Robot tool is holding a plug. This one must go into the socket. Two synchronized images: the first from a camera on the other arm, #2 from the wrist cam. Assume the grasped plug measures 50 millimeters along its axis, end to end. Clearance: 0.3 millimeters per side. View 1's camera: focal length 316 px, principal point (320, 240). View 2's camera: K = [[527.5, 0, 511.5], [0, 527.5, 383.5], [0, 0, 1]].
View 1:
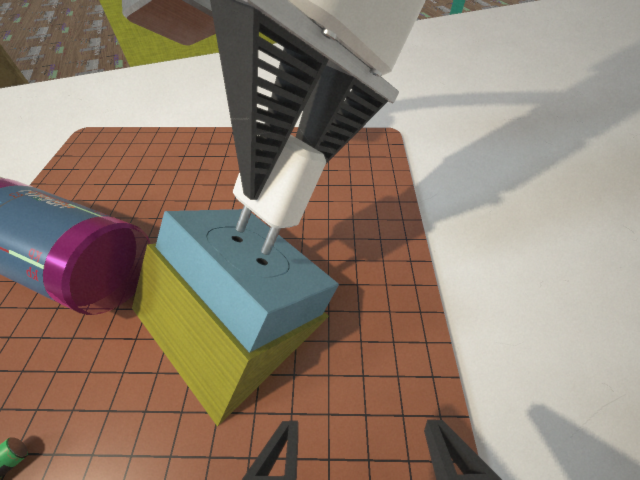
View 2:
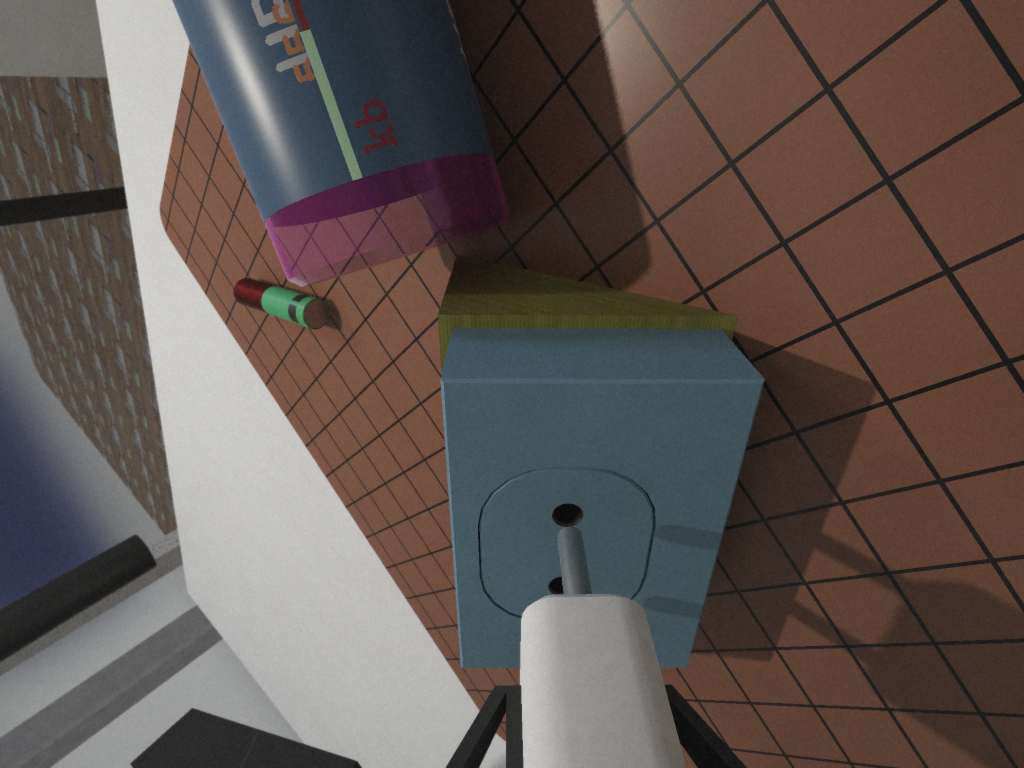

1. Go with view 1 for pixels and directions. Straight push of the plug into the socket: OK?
Yes. It's lined up and straight, so push it straight in.
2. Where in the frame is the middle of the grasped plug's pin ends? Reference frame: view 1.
(252, 241)
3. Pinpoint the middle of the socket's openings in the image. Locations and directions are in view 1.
(249, 249)
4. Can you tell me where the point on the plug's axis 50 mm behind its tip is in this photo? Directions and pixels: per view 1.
(292, 139)
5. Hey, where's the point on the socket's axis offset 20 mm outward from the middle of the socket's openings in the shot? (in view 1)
(263, 213)
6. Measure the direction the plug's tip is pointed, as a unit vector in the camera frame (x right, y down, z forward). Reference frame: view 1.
[-0.41, 0.83, 0.38]
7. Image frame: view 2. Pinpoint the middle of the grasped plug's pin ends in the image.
(566, 571)
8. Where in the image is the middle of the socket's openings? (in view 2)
(564, 552)
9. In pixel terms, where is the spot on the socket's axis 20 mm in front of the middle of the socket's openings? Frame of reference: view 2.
(576, 648)
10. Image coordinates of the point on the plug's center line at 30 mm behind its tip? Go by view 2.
(588, 749)
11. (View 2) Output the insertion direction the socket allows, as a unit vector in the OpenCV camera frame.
[0.00, -0.49, 0.87]
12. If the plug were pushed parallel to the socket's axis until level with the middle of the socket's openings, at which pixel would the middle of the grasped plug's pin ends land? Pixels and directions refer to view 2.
(564, 551)
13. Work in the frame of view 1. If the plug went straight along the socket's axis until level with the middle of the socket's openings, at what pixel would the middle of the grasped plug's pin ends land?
(248, 249)
